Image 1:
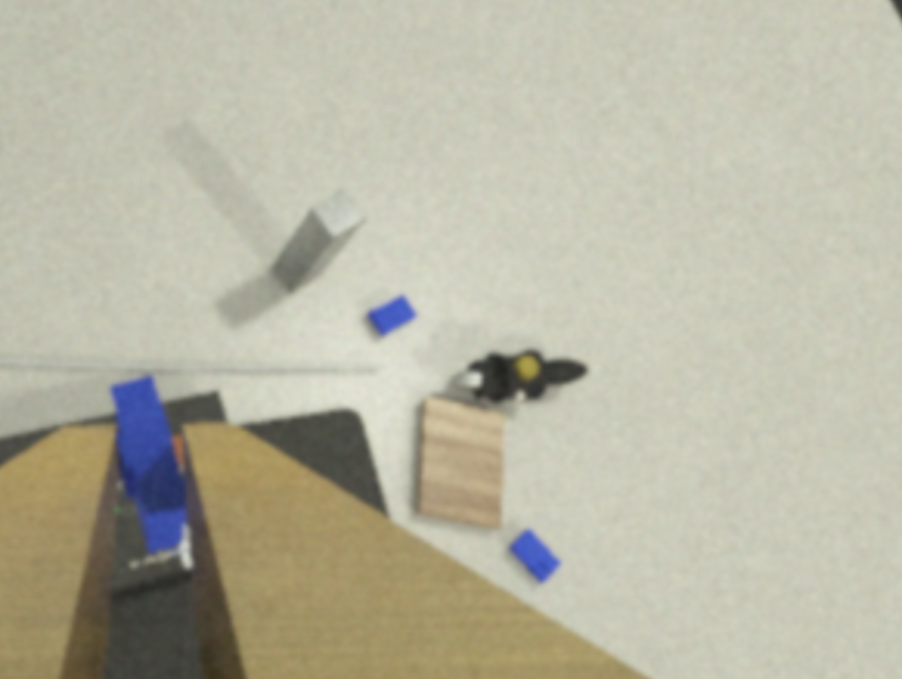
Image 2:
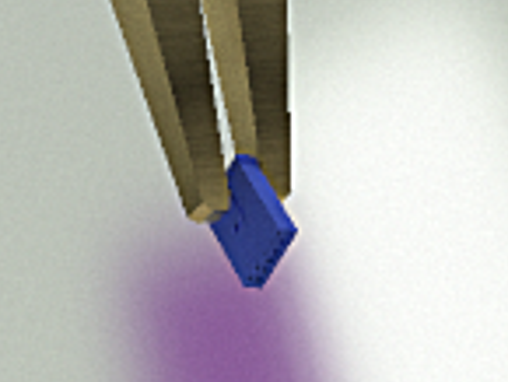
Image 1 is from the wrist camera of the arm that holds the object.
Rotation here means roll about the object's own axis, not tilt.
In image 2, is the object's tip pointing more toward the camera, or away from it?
Toward
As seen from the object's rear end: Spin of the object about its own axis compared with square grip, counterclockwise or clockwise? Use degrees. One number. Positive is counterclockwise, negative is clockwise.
15
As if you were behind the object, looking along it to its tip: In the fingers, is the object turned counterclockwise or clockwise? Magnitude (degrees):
15° counterclockwise
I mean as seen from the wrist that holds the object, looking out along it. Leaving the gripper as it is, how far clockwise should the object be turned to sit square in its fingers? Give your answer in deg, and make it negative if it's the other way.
15
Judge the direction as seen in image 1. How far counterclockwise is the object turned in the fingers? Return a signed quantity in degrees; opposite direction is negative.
15
